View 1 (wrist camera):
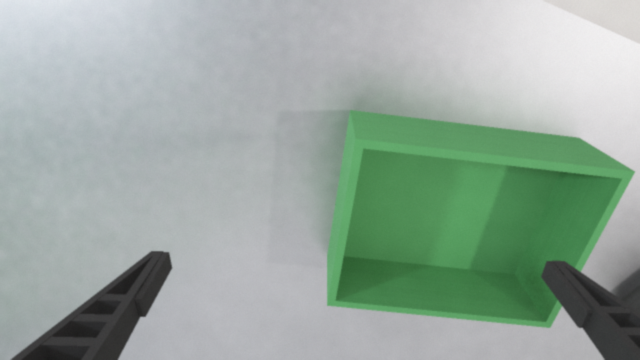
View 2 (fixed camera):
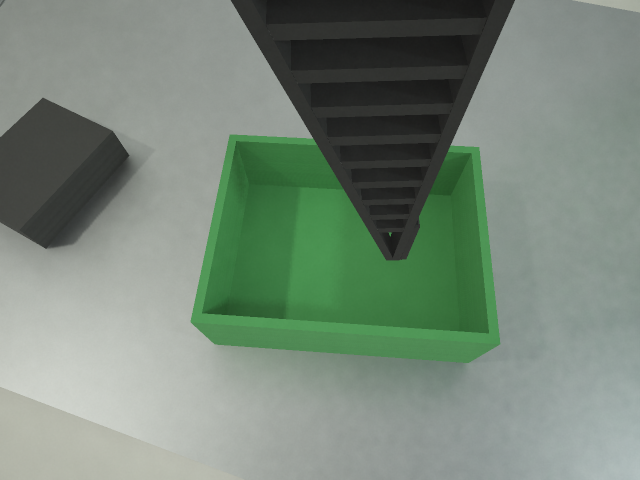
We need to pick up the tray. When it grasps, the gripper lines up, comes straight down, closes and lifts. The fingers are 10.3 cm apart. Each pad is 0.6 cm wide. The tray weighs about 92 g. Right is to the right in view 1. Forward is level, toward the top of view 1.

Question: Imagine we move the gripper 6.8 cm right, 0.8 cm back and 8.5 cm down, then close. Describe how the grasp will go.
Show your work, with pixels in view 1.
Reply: Open fingertips: [378, 161] and [593, 165]
Their height above the table: 2.7 cm
Way in: a finger hits the tray at [619, 175].
Answer: A finger hits the tray on the way in.

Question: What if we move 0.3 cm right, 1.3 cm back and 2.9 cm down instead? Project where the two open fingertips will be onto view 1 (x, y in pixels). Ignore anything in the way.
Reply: [213, 237] and [500, 244]

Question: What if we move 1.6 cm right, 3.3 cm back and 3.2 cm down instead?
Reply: [256, 275] and [521, 282]

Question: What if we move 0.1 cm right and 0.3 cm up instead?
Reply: [172, 265] and [552, 274]

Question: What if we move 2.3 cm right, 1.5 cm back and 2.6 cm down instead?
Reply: [269, 246] and [559, 253]

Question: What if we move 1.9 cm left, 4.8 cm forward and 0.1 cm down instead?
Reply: [53, 86] and [512, 96]

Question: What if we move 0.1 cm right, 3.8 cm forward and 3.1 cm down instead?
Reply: [190, 95] and [528, 102]

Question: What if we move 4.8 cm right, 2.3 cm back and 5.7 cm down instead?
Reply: [338, 219] and [575, 225]

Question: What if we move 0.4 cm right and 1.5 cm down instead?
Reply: [201, 228] and [531, 236]
